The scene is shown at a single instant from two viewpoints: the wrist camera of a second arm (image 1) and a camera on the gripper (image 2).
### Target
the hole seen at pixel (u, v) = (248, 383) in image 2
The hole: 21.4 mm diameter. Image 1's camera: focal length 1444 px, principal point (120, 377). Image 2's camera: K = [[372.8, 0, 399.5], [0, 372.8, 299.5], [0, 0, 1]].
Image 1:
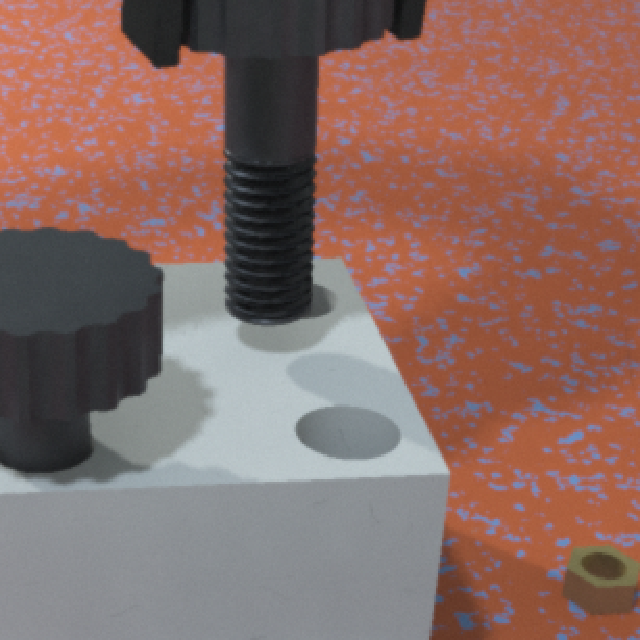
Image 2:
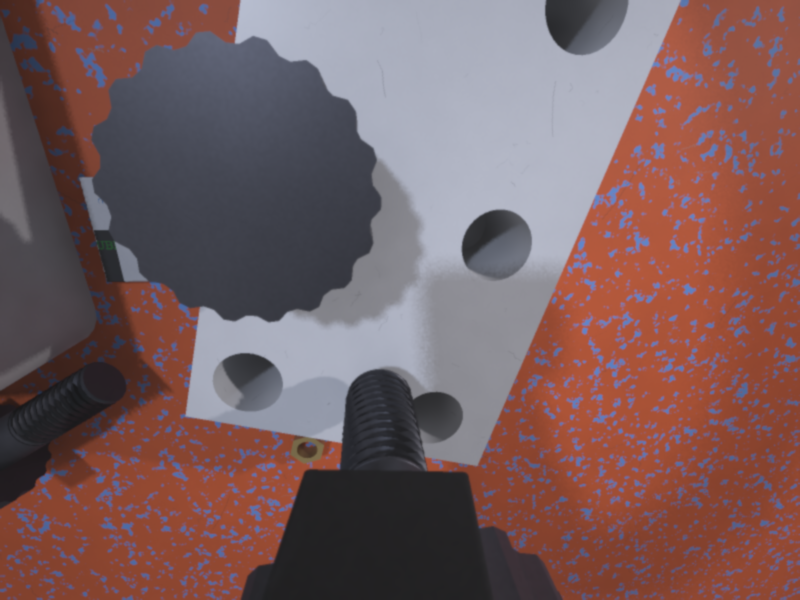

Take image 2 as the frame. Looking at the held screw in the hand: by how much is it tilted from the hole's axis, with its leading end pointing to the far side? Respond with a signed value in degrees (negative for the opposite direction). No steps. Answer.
2.1

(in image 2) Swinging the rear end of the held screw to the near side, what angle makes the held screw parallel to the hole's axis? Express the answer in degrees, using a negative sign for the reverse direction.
-2.1

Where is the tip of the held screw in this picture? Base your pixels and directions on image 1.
(268, 307)

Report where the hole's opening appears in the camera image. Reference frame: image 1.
(348, 431)

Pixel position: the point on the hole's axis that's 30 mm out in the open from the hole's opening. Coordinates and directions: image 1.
(359, 298)

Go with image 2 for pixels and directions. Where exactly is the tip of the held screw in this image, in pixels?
(378, 396)

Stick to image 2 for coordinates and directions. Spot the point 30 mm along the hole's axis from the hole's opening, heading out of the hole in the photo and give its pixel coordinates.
(211, 450)

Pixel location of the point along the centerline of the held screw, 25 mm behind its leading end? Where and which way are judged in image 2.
(382, 453)

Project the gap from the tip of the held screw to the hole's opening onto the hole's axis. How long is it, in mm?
9.3 mm

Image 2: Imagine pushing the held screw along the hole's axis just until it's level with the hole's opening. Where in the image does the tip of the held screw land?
(377, 380)

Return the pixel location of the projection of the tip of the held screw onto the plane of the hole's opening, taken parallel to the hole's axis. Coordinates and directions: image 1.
(266, 343)
